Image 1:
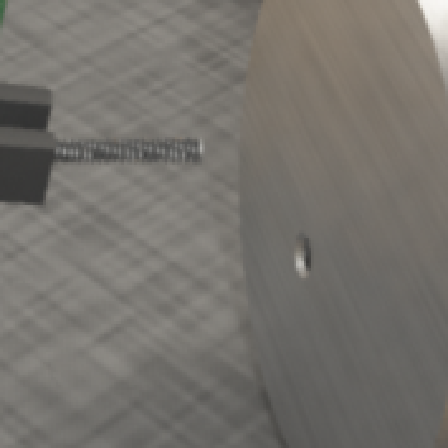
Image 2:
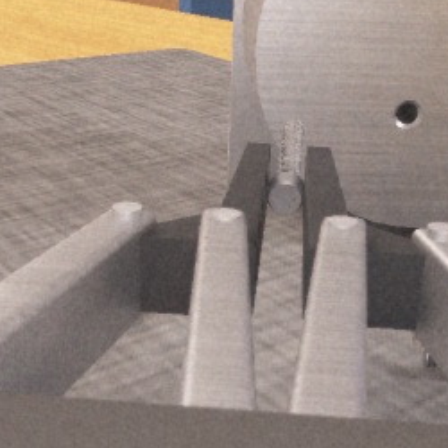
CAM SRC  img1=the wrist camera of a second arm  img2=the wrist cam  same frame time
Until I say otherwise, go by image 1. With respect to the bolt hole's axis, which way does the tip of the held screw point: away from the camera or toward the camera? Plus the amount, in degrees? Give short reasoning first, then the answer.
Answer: If it were straight, the held screw would be seen about 72° from end-on
It's seen about 84° from end-on
Its rear end leans 84 - 72 = 12° away from the camera, so its tip points toward the camera
Final answer: 12 degrees toward
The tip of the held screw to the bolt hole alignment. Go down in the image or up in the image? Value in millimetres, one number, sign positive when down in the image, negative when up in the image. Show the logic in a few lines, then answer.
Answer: Tip at (202, 149), bolt hole at (303, 255)
Gap along the axis ≈ 9.0 mm
Pushed straight in, it lands at (249, 149)
Its miss has a component of 107.3 px up in the image
Scale that way ≈ 5.91 px/mm
Offset = 107.3 / 5.91 = 18.2 mm
Final answer: 18.2
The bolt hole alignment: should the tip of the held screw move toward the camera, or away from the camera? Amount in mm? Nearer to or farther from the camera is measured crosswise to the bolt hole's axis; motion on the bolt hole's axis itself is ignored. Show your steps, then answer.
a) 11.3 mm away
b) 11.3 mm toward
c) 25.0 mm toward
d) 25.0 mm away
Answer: Image 1: tip at (202, 149), bolt hole at (303, 255)
Image 2: tip at (293, 128), bolt hole at (408, 114)
Let g be the gap along the axis, d the offset away from image 1's camera, and s the offset downward in image 1
s ≈ -18.2 mm
In image 1 it looks 17.0 mm out along the axis: 0.94 g + 0.35 d + 0.01 s = 17.0
In image 2 it looks -22.0 mm across the axis (right is positive): -0.99 d - 0.15 s = -22.0
Solving: g = 9.0 mm, d = 25.0 mm
Final answer: c
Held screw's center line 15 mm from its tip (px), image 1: (118, 150)
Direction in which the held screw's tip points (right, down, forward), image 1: [1.00, 0.00, 0.08]
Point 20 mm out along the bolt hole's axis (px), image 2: (429, 136)
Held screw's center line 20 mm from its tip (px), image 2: (289, 162)
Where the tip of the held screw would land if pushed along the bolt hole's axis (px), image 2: (289, 118)
